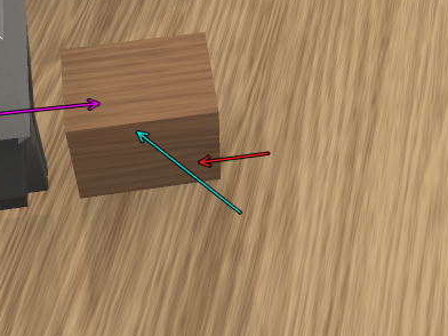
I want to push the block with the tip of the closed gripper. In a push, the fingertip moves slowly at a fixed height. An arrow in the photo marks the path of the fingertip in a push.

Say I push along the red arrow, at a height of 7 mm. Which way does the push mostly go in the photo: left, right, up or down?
left

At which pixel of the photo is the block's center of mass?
(142, 115)

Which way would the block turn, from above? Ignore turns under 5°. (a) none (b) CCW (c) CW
c
